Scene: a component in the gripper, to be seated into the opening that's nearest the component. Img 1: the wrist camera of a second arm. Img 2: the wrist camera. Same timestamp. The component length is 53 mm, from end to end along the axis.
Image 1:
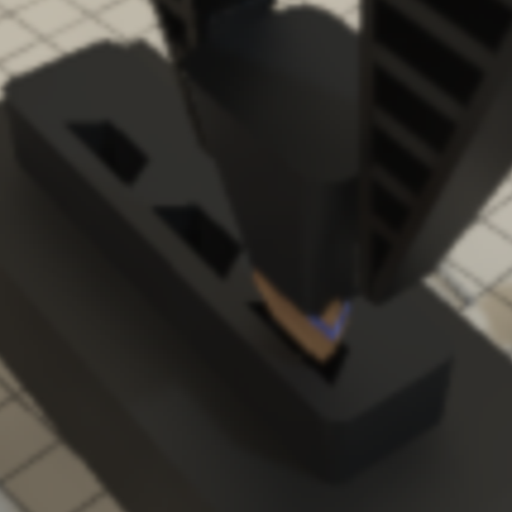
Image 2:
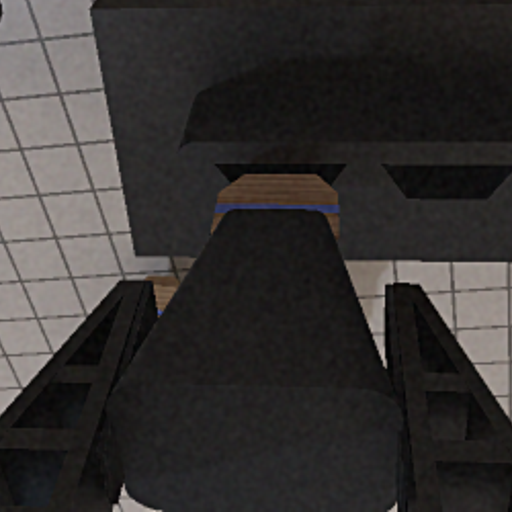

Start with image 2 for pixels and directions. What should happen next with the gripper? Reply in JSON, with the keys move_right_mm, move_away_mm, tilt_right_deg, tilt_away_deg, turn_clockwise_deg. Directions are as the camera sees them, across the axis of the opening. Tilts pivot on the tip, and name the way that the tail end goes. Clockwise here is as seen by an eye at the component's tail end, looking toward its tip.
{"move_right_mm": 0.0, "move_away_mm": 0.0, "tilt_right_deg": 0, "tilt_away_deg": 0, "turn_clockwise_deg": 0}
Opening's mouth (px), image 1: (305, 334)
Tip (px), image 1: (305, 332)
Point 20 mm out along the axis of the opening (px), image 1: (308, 254)
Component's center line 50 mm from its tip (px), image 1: (314, 106)
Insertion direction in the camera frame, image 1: [0.00, 0.59, 0.80]
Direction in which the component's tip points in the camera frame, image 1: [0.00, 0.59, 0.80]
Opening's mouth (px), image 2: (281, 181)
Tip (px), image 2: (281, 182)
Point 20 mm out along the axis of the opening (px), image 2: (274, 258)
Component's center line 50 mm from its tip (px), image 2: (258, 429)
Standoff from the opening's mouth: 0.3 mm
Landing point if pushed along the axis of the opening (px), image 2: (281, 181)
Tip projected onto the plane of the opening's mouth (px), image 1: (305, 334)
